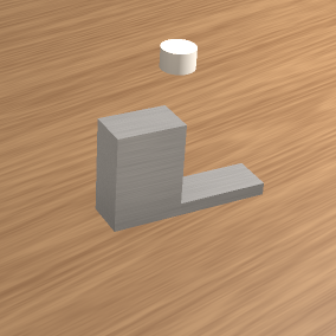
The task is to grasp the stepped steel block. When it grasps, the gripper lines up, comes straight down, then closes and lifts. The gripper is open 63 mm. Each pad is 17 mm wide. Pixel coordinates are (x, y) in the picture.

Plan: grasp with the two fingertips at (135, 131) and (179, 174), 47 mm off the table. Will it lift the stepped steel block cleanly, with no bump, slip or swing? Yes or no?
Yes
